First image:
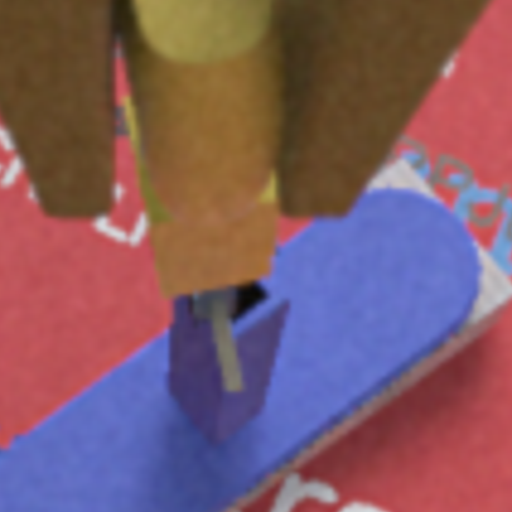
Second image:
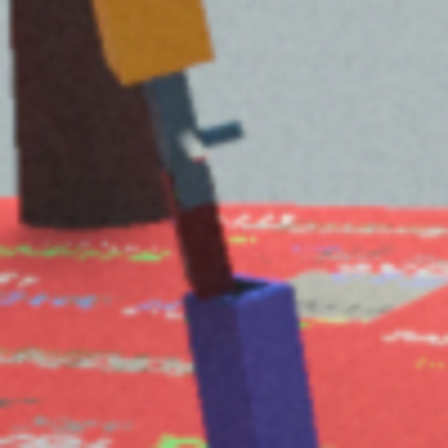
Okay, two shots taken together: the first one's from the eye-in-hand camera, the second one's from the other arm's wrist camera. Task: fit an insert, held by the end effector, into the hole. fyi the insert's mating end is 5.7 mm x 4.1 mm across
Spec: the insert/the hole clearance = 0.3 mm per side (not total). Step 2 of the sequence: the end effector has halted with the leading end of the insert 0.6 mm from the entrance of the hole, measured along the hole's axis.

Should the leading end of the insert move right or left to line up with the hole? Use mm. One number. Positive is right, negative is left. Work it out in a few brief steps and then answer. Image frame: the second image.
Tip at (211, 288), hole at (236, 287)
Gap along the axis ≈ 0.6 mm
Pushed straight in, it lands at (212, 294)
Its miss has a component of 24.5 px left
Scale that way ≈ 9.98 px/mm
Offset = 24.5 / 9.98 = 2.5 mm
Final answer: 2.5
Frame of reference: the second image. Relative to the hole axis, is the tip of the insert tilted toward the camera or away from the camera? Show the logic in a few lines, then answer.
If it were straight, the insert would be seen about 75° from end-on
It's seen about 68° from end-on
Its tail end leans 75 - 68 = 7° toward the camera, so its tip points away from the camera
Final answer: Away
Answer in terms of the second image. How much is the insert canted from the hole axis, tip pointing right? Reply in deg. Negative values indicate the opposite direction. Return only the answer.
3
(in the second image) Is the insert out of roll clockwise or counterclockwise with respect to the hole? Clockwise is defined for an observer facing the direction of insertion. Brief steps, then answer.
Across its tip, its midline runs from (192, 293) to (231, 282)
Matched to the hole, that would run from (195, 296) to (227, 280)
So it's rolled about 26° clockwise
Final answer: Clockwise
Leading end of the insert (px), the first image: (207, 296)
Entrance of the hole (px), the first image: (232, 286)
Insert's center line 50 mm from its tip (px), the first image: (201, 139)
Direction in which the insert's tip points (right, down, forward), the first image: [0.04, 0.13, 0.99]
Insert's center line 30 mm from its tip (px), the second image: (147, 3)
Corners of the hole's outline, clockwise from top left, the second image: (199, 290), (235, 277), (274, 284), (237, 297)
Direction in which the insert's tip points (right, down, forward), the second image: [0.22, 0.94, 0.28]
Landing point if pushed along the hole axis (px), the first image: (207, 298)
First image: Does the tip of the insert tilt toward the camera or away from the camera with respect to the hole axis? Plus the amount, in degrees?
Away, 8 degrees
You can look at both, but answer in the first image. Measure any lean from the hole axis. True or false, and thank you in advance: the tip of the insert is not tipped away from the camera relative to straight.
False
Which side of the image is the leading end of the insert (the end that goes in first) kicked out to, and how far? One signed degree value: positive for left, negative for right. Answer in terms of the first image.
-2°
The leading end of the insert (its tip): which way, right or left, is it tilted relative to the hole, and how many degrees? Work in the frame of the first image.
Right, 2°
